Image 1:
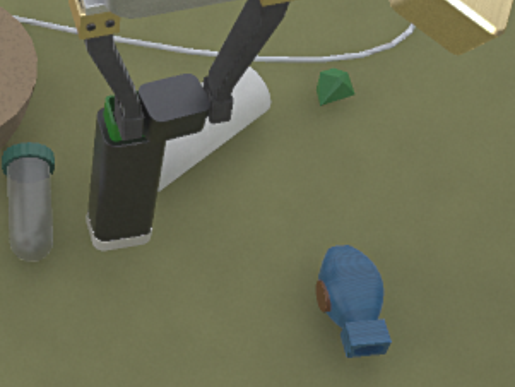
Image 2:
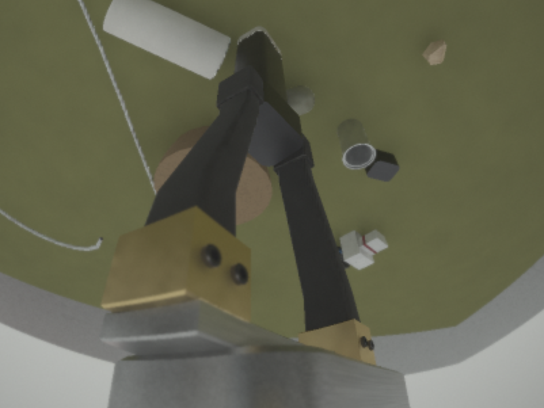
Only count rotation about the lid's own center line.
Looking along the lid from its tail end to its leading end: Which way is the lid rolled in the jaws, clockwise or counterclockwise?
Counterclockwise

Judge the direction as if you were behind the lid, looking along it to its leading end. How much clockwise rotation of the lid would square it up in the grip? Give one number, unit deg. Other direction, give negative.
8

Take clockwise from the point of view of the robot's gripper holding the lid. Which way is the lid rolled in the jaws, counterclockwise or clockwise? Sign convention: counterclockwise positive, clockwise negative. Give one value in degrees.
8

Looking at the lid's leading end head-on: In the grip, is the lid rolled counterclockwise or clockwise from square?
Clockwise
